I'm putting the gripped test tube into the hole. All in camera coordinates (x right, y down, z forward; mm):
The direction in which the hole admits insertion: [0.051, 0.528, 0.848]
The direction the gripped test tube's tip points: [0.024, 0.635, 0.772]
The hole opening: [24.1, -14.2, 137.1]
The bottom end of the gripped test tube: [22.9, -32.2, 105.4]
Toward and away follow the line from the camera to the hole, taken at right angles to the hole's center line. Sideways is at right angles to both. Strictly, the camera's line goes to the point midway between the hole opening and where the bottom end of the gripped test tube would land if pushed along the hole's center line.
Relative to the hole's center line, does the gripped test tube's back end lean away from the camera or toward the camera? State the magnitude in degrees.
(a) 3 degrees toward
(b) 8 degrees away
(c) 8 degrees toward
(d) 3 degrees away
b

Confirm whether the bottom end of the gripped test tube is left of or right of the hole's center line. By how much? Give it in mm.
right, 0.9 mm

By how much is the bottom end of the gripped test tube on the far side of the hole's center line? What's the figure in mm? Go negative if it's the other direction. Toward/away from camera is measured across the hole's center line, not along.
-1.3
